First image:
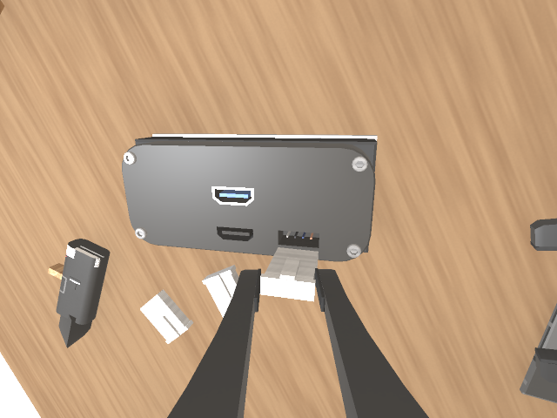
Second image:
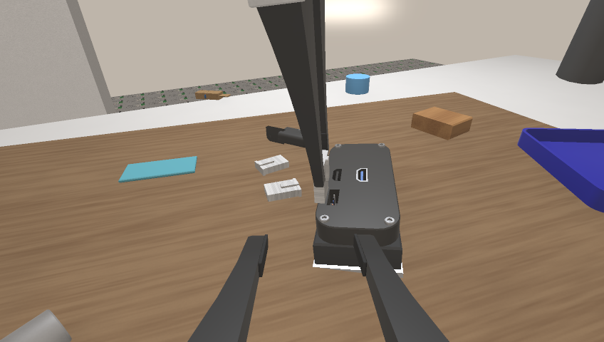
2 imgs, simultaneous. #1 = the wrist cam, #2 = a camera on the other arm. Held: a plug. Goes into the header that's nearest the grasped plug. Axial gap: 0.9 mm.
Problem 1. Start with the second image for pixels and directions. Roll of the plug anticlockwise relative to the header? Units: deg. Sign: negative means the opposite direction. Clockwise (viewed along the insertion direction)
-2

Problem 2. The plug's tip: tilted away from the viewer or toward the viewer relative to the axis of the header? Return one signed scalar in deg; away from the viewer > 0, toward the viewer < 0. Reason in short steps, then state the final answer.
If it were straight, the plug would be seen about 56° from end-on
It's seen about 55° from end-on
Its rear end leans 56 - 55 = 1° toward the viewer, so its tip points away from the viewer
So: 1

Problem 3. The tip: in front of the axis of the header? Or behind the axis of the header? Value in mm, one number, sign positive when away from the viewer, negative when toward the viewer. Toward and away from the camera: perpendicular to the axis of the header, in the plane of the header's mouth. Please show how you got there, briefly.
The second image: tip at [321, 195], header at [333, 197]
The first image: tip at [297, 255], header at [298, 239]
Let g be the gap along the axis, d the offset away from the second image's camera, and s the offset to the right in the second image
s ≈ -6.3 mm
In the second image it looks 1.2 mm out along the axis: 0.83 g + 0.56 d + 0.01 s = 1.2
In the first image it looks 2.1 mm across the axis (right is positive): -0.89 d - 0.47 s = 2.1
Solving: g = 0.9 mm, d = 1.0 mm
So: 1.0

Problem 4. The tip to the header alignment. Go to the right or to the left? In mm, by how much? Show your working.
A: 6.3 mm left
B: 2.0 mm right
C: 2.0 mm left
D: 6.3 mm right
Tip at [321, 195], header at [333, 197]
Gap along the axis ≈ 0.9 mm
Pushed straight in, it lands at [321, 196]
Its miss has a component of 11.4 px to the left
Scale that way ≈ 1.81 px/mm
Offset = 11.4 / 1.81 = 6.3 mm
So: D
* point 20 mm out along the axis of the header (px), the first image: [288, 264]
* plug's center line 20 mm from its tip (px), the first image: [289, 282]
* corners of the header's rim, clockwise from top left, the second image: [329, 189], [339, 189], [337, 205], [326, 205]
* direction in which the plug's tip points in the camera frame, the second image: [0.07, 0.86, 0.51]
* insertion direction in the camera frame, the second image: [0.10, 0.87, 0.48]
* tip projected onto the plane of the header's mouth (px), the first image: [298, 254]
